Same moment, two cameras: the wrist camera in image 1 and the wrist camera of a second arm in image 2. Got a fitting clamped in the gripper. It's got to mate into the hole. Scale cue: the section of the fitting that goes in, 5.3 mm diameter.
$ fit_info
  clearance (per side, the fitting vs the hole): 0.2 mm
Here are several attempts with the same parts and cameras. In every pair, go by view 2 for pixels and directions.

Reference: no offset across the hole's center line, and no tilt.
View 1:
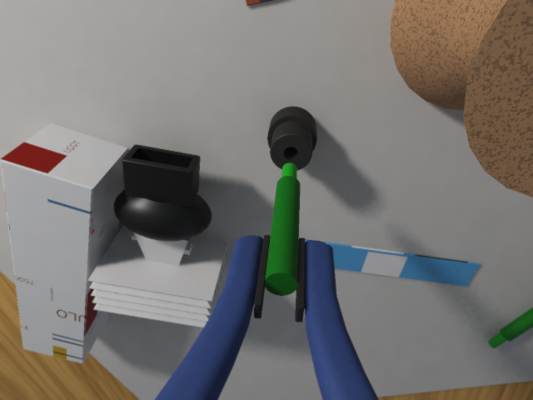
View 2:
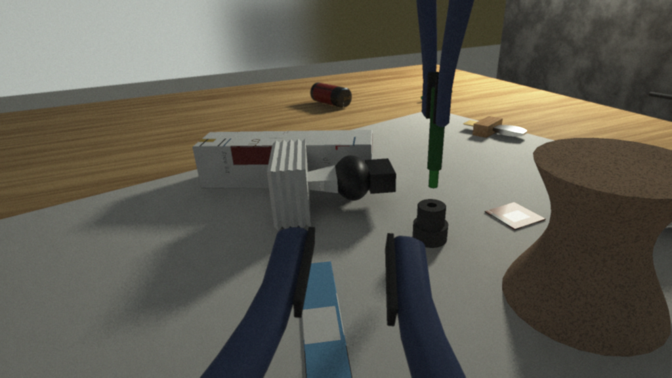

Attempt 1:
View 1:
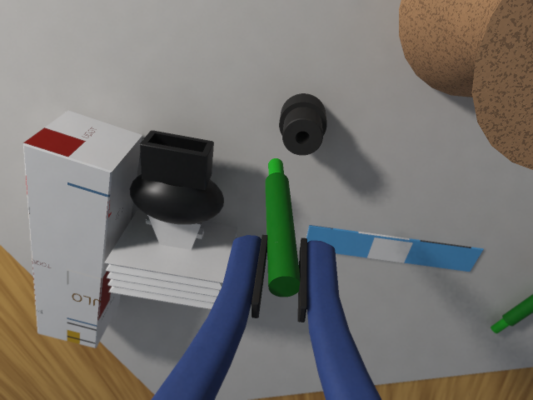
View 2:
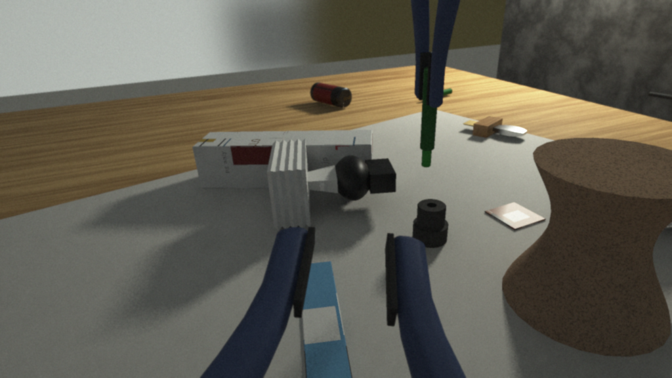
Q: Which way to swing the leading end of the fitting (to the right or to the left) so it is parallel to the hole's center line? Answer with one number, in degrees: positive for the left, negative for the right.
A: 0

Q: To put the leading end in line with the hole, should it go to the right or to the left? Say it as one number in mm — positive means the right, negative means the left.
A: 4.6
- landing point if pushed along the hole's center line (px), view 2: (424, 198)

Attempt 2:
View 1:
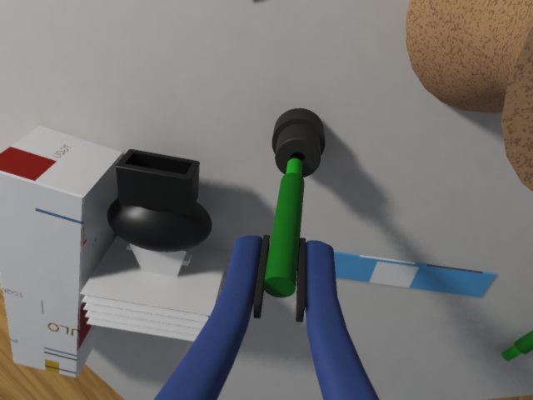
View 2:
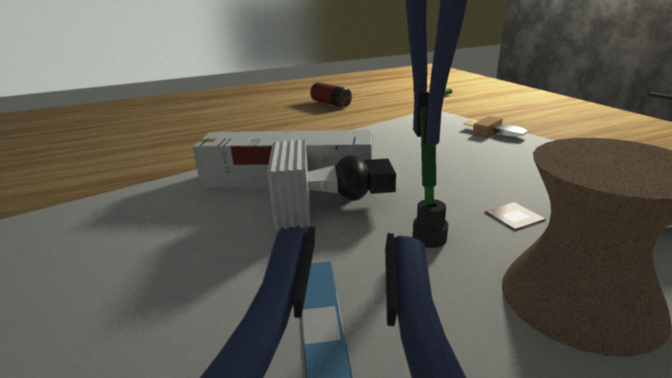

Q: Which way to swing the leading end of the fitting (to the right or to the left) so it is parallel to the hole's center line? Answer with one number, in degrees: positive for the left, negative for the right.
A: 4

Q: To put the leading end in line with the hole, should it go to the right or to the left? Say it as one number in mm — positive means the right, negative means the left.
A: 1.5
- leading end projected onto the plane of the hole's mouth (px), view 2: (429, 204)

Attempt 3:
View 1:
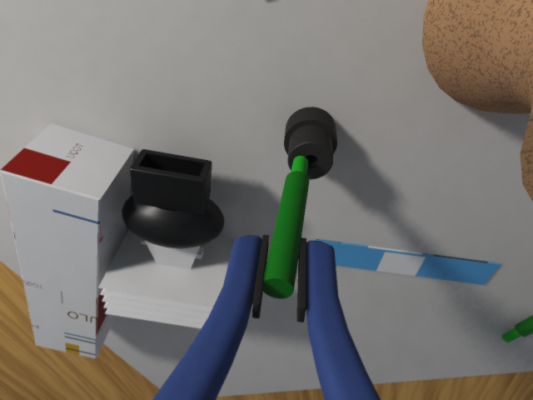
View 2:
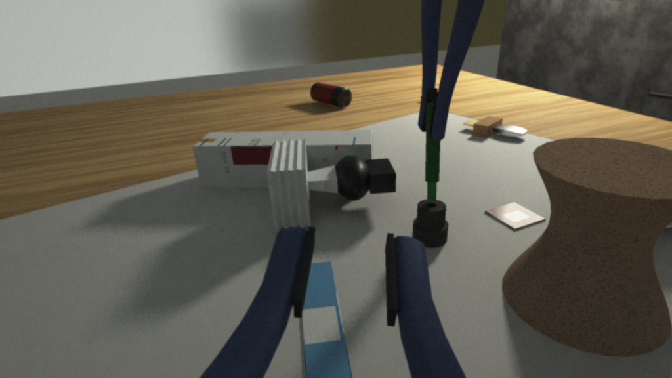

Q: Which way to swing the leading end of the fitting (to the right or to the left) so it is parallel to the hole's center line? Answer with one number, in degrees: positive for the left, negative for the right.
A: 2

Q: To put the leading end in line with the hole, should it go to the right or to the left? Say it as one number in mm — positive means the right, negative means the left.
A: 0.3
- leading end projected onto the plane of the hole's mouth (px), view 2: (431, 202)

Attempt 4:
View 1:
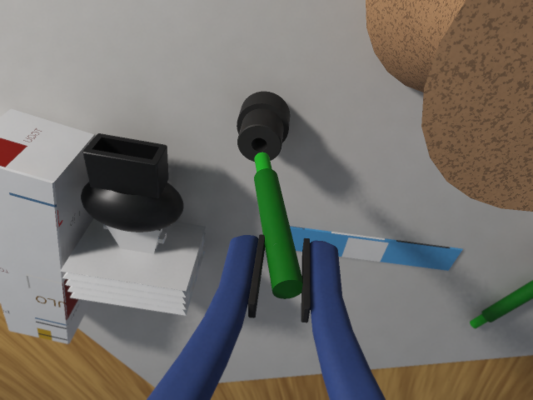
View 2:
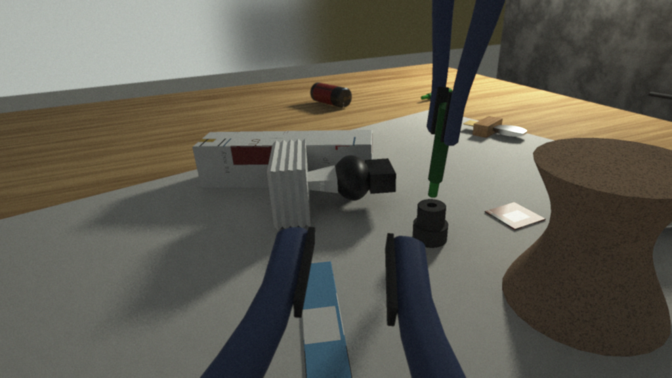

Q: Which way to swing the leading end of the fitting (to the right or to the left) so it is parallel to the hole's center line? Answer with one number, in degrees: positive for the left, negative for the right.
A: -4
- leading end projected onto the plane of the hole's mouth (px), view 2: (431, 206)

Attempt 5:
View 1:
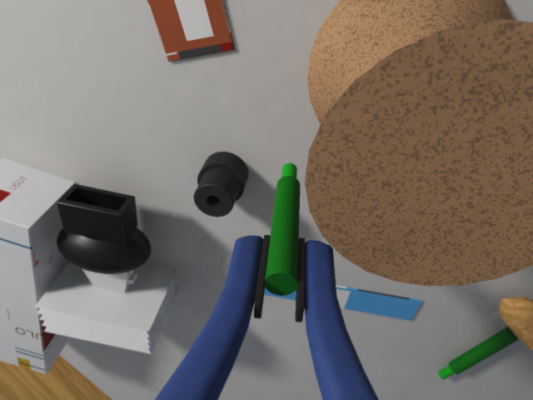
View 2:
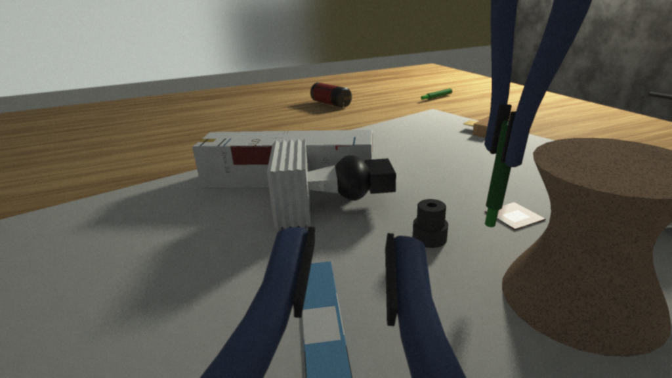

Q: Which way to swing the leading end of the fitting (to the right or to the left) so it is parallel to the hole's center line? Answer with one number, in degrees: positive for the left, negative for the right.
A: -3

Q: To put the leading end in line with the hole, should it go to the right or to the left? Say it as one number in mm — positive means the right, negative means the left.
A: -30.9
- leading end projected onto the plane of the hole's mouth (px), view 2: (489, 226)
